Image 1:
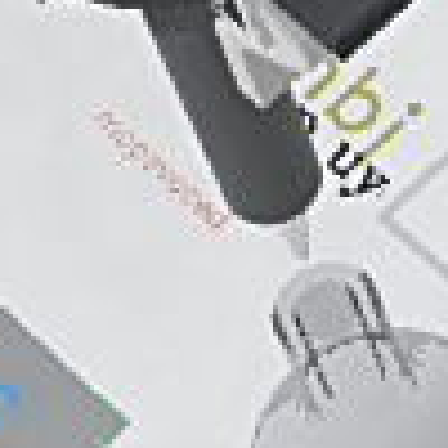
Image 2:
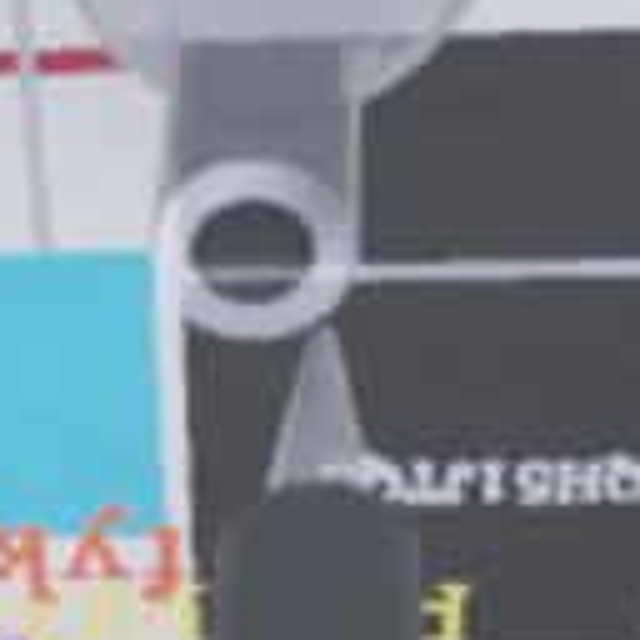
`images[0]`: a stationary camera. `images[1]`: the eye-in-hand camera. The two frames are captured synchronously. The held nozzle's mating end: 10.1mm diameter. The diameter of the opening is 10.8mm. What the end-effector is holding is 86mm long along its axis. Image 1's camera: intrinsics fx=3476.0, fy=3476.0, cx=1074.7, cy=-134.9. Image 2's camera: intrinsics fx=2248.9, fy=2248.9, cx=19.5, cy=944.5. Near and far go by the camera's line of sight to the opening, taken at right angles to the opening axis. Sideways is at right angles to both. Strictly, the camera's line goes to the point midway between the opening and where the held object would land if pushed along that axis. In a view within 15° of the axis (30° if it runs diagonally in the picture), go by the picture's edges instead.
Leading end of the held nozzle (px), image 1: [303, 255]
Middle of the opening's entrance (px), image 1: [326, 310]
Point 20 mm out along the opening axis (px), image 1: [305, 258]
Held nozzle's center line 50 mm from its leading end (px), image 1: [243, 112]
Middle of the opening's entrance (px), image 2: [252, 252]
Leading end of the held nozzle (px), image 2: [322, 336]
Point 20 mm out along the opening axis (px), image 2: [243, 402]
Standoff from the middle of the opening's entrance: 0.84 cm
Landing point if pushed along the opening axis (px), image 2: [324, 276]
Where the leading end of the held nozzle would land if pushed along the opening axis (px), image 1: [312, 277]

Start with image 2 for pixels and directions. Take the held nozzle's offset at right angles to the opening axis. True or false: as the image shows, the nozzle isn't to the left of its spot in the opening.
True

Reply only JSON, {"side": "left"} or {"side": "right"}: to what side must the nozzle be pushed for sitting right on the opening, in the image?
{"side": "left"}

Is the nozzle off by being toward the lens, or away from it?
Away from the lens, 2.3 mm.

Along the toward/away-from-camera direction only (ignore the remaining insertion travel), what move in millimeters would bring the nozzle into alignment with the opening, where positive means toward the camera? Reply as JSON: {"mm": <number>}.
{"mm": 2.3}

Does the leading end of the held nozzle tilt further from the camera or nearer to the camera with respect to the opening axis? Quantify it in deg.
0 deg

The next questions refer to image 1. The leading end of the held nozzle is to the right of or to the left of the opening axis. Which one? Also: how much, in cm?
Left, 0.01 cm

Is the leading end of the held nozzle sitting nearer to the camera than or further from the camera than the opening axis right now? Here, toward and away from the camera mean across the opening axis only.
Further

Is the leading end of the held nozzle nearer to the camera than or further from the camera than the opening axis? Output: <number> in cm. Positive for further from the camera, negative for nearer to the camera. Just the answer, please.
0.66
